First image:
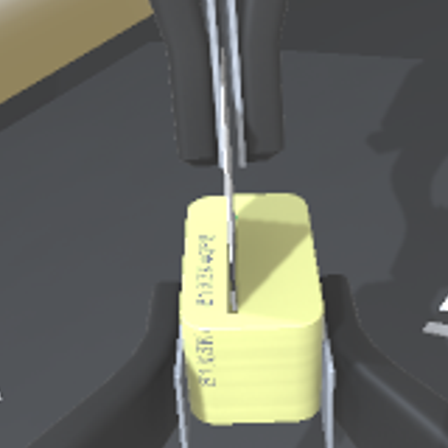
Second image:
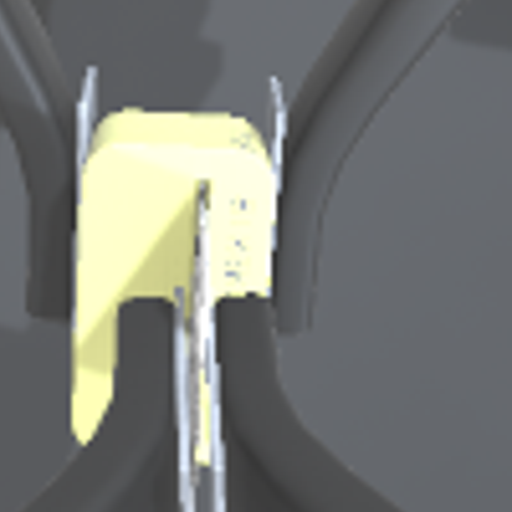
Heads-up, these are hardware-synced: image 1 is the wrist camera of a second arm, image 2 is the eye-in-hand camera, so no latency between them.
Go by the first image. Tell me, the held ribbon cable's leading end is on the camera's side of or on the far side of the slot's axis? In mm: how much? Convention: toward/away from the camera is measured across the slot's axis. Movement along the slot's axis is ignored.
0.3 mm to the camera's side

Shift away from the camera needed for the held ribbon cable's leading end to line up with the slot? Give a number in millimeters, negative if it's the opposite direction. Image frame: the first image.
0.3

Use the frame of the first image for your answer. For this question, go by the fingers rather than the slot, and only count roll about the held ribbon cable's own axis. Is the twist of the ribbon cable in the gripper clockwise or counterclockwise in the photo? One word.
clockwise

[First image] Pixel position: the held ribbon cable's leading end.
(233, 260)

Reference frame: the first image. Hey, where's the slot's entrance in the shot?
(232, 260)

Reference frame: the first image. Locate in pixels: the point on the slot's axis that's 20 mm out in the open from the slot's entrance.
(226, 160)

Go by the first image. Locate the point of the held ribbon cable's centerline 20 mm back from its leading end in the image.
(227, 160)

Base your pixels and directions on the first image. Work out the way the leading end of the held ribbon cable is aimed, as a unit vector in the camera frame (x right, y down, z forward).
[0.05, 0.82, 0.57]

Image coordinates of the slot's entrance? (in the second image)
(196, 295)

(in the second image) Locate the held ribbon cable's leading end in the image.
(194, 293)

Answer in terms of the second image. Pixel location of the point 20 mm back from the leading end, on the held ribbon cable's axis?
(197, 349)

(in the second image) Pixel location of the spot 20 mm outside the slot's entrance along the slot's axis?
(198, 351)

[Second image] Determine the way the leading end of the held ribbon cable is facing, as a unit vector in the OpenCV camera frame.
[0.01, -0.28, 0.96]

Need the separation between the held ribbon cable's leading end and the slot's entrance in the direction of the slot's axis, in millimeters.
0.2

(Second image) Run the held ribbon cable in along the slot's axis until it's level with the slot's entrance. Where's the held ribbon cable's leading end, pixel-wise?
(194, 293)

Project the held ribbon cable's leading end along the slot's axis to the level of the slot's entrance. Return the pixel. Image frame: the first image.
(233, 260)
